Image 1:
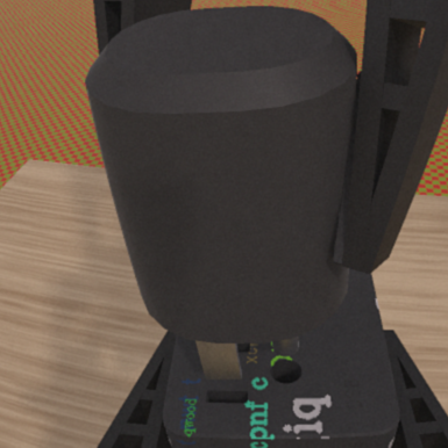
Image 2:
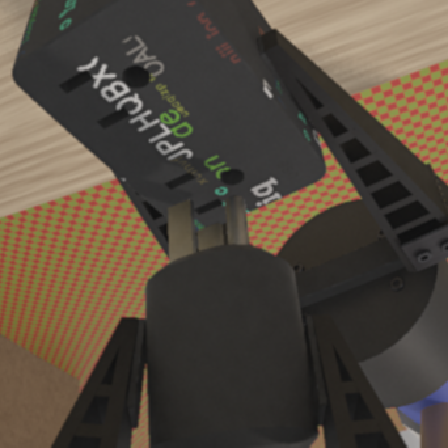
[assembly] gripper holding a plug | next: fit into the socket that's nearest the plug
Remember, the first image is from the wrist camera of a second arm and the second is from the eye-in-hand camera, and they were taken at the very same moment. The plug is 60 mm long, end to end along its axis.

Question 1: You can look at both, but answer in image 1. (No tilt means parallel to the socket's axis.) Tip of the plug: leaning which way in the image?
Right
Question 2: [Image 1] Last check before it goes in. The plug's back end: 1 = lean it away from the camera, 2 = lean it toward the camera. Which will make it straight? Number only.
1
